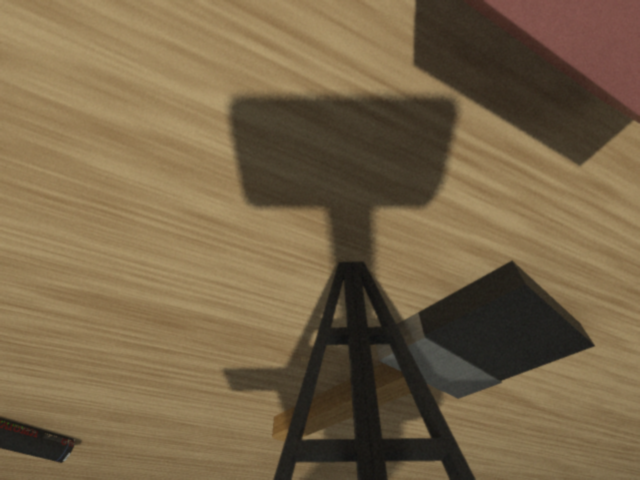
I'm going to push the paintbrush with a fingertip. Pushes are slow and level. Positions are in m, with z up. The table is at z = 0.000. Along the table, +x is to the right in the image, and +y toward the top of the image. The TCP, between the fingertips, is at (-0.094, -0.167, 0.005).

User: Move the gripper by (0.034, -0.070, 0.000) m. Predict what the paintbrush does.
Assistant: It slides along with almost no turn.

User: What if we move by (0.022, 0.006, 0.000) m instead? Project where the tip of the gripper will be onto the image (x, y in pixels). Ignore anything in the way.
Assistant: (414, 252)
